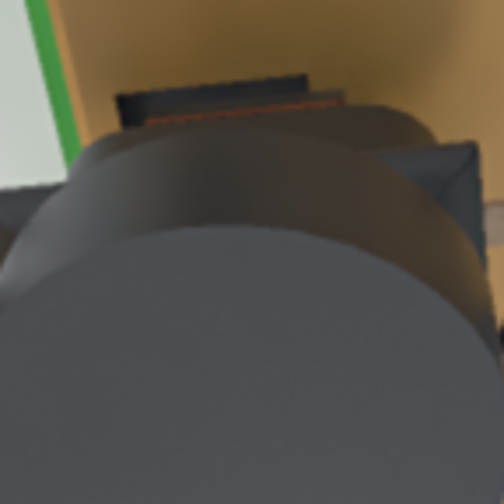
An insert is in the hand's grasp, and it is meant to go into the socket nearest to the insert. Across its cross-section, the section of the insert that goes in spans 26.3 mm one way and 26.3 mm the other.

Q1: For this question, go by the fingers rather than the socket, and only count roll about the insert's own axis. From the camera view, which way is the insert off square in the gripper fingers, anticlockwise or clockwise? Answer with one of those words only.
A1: anticlockwise
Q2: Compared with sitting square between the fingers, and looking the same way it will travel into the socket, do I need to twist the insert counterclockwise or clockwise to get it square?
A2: clockwise
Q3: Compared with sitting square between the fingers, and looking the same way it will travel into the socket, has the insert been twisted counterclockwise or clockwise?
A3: counterclockwise
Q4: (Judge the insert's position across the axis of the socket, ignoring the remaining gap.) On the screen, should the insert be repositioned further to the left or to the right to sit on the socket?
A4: It should be repositioned further to the left.
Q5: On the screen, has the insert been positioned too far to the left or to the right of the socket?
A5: It has been positioned too far to the right.
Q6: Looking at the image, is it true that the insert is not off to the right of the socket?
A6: No
